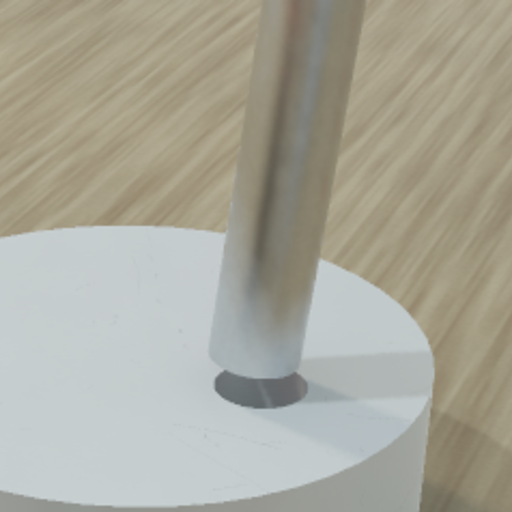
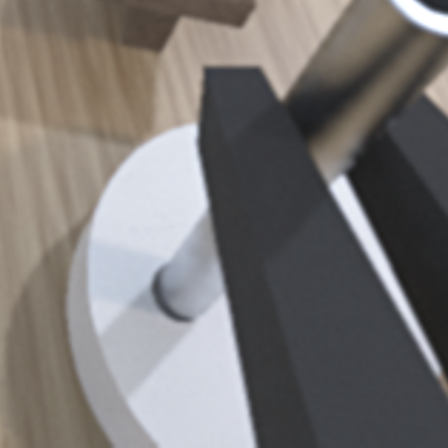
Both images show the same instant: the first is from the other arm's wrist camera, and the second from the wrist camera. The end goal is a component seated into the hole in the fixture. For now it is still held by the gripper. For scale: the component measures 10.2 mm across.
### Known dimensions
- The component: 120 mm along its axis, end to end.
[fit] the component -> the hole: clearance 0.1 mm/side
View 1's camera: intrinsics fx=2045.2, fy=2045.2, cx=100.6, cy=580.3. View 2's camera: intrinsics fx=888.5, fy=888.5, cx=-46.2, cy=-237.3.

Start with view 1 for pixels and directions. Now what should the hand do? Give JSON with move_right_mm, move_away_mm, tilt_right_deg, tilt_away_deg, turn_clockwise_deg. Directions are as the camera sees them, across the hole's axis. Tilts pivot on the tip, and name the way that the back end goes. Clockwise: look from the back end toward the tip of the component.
{"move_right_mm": 0.9, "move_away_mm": -0.4, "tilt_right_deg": -6, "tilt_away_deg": -1, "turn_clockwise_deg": 0}
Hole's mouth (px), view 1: [260, 385]
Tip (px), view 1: [254, 356]
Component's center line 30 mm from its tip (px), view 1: [298, 92]
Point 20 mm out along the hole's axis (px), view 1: [271, 216]
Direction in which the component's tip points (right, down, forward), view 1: [-0.11, 0.83, 0.55]
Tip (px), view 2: [187, 287]
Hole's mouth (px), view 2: [178, 292]
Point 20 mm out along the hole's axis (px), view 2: [206, 260]
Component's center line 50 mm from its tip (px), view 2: [251, 210]
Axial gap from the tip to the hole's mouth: 3.3 mm
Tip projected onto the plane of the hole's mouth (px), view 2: [183, 292]
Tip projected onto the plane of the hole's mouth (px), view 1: [252, 383]

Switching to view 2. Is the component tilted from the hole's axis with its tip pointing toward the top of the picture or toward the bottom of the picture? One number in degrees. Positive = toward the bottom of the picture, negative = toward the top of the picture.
-3

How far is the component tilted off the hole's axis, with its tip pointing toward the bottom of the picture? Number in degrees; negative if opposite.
-3
